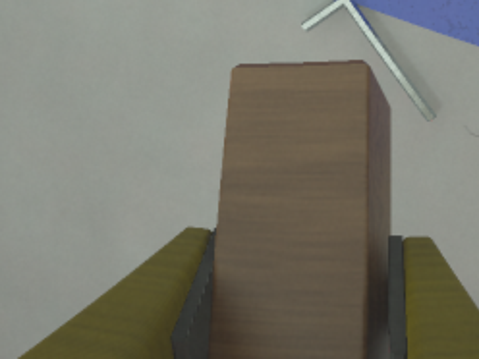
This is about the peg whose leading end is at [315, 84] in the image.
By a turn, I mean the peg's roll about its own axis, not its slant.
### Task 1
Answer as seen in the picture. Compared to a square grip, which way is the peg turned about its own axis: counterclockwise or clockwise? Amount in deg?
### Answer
10° counterclockwise
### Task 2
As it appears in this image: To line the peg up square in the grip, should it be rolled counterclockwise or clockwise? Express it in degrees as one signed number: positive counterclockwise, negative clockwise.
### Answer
-10
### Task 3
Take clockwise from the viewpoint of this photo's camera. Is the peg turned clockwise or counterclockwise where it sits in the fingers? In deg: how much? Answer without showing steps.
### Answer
10° counterclockwise
